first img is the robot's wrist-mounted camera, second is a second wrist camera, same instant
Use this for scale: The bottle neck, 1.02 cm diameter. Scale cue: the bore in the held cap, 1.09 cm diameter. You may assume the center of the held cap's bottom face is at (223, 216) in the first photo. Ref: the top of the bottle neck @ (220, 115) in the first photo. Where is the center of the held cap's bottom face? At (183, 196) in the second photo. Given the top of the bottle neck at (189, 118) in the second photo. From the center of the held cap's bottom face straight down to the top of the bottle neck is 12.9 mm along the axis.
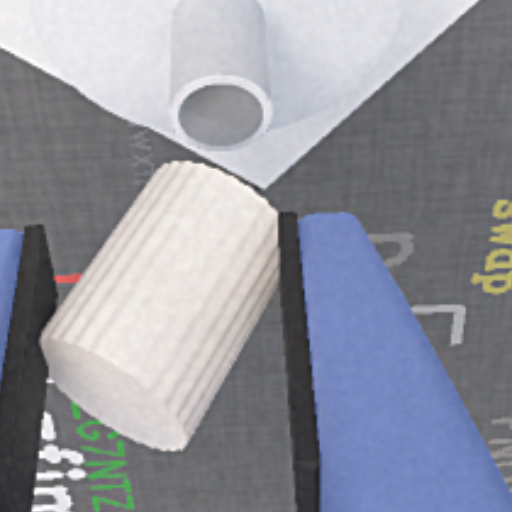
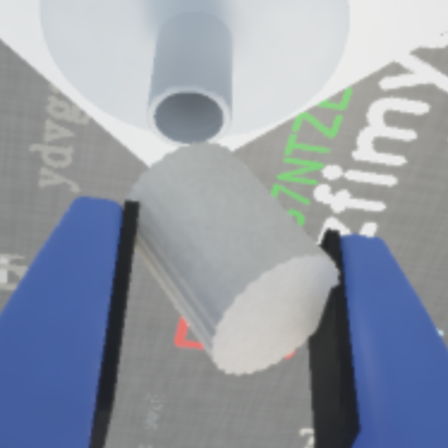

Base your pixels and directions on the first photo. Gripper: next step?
Swing the held cap's tail end 30.5° right and 10.4° towards the camera, pivoting on its leading end. Then push it straight on.
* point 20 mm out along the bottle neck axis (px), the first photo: (225, 278)
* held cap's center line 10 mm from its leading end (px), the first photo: (165, 307)
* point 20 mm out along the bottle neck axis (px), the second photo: (178, 250)
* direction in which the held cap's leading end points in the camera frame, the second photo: [-0.56, -0.48, 0.67]
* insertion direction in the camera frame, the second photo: [-0.03, -0.60, 0.80]
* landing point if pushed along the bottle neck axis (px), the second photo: (189, 116)
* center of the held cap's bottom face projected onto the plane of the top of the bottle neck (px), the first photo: (220, 117)

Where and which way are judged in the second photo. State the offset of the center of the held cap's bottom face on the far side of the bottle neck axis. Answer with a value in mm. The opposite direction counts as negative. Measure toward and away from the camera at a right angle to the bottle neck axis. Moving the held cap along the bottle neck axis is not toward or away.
-0.3

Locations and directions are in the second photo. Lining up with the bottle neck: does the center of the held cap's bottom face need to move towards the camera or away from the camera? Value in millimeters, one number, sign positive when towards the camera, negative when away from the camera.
-0.3
